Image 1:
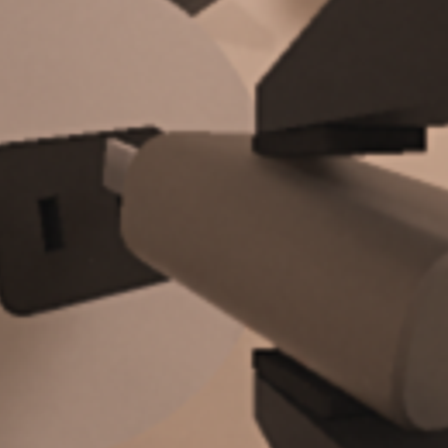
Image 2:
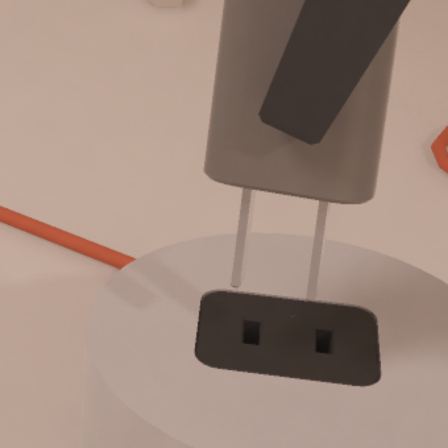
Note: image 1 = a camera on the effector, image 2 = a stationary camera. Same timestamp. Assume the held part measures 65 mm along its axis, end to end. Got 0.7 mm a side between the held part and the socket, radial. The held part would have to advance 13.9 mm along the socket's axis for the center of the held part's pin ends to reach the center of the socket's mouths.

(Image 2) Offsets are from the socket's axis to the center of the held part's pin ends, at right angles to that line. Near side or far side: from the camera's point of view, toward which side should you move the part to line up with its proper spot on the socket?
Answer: Far side
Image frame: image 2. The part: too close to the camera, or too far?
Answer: Too close
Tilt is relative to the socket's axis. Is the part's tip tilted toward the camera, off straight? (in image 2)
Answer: Yes.
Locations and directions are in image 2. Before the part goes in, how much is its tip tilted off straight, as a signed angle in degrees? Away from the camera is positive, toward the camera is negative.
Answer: -14°
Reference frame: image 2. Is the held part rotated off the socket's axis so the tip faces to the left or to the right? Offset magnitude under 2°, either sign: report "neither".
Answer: neither
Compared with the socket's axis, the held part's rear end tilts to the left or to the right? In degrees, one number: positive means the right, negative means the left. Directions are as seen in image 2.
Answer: 1
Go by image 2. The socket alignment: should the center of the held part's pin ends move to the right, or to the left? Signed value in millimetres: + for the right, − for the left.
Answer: 3
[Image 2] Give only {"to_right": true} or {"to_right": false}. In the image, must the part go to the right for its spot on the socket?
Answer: {"to_right": true}
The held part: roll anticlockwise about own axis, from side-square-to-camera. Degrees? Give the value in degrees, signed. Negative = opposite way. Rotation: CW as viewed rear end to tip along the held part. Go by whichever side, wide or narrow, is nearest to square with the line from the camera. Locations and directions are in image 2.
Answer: -5
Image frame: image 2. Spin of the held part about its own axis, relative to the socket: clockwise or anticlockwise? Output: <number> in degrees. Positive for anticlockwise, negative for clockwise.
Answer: -8
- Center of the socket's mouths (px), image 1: [91, 217]
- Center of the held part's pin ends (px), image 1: [149, 162]
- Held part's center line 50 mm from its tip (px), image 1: [393, 275]
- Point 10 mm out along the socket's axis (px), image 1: [121, 220]
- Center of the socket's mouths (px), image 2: [287, 335]
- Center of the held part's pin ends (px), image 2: [274, 289]
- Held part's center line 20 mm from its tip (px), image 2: [289, 176]
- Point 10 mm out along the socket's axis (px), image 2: [293, 287]
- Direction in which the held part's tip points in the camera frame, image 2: [-0.10, 0.98, 0.18]
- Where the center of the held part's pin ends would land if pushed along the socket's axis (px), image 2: [266, 358]
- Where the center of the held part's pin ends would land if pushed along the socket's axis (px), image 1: [105, 163]
